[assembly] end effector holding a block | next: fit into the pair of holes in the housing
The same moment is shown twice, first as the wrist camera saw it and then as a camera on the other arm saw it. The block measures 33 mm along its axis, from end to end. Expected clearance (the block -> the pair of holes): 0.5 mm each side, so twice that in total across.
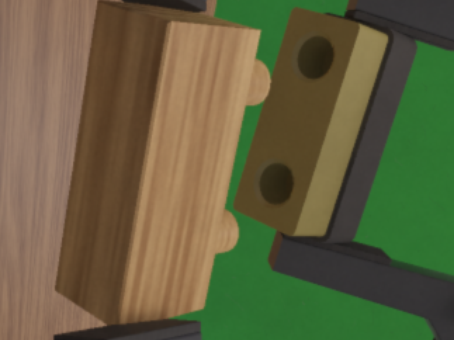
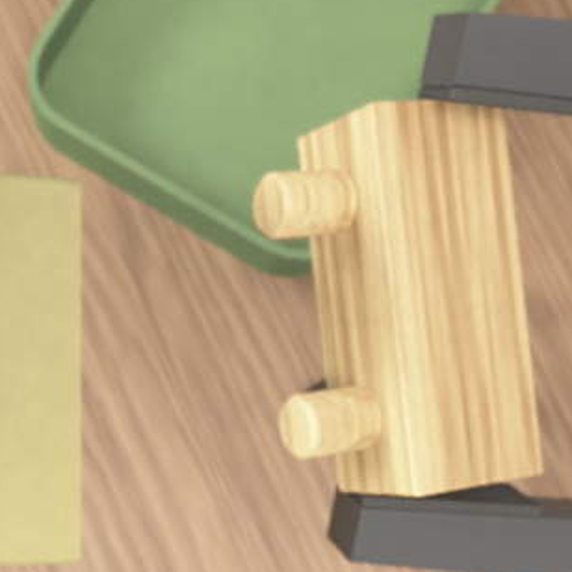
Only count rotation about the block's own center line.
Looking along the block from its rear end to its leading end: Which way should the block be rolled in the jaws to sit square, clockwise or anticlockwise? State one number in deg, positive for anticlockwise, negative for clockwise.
20

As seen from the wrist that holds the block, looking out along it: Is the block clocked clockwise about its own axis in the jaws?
yes

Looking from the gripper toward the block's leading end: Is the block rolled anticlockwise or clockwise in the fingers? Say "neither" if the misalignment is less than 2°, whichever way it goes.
clockwise

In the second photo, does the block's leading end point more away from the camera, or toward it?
toward

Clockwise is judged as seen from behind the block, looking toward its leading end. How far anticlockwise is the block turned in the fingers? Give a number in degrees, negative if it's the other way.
-20
